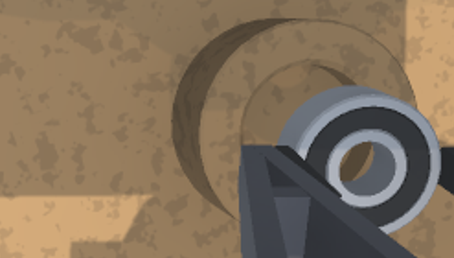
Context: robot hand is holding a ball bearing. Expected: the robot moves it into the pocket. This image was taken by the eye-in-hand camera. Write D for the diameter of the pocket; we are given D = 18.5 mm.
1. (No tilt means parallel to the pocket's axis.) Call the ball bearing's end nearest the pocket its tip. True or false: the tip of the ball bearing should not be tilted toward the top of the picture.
True
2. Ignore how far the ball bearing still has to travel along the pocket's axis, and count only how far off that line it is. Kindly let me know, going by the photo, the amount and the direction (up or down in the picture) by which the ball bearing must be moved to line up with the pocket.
Up, 1 mm
